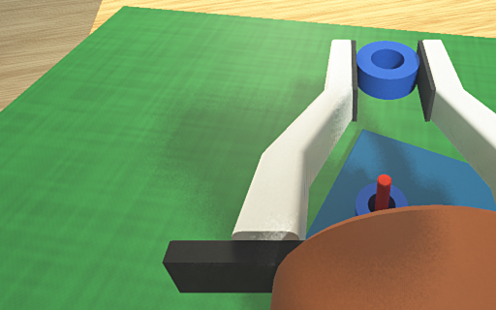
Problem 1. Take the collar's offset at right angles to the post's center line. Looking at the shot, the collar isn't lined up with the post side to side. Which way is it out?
Left
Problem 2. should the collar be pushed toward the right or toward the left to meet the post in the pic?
toward the right
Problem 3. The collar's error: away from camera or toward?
Away from the camera.
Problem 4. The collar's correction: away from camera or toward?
Toward the camera.
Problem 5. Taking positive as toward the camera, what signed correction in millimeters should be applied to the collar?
+18.0 mm
